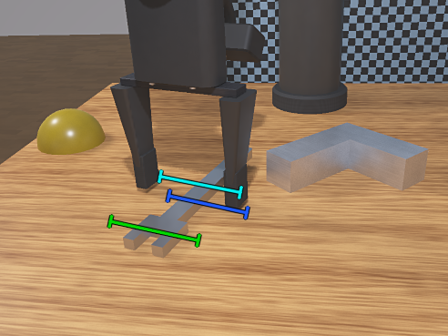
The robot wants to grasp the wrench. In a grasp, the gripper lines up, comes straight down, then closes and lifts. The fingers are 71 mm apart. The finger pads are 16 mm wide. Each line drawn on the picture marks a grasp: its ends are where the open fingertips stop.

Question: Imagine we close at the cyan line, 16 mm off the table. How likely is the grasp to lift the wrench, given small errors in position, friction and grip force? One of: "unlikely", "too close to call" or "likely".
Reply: unlikely
